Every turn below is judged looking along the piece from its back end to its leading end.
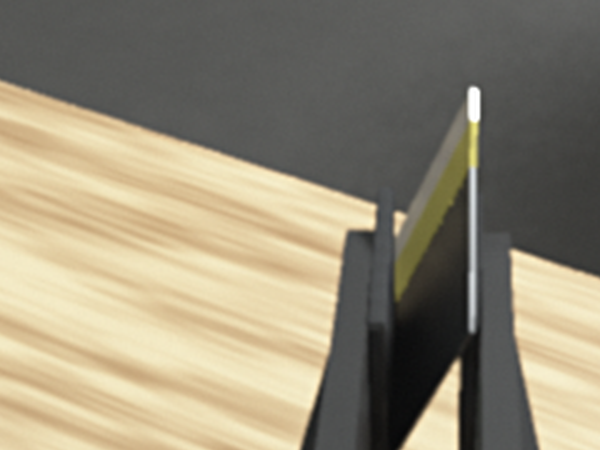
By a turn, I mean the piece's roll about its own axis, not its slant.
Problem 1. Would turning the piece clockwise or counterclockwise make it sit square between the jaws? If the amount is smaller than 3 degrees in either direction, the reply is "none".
Counterclockwise
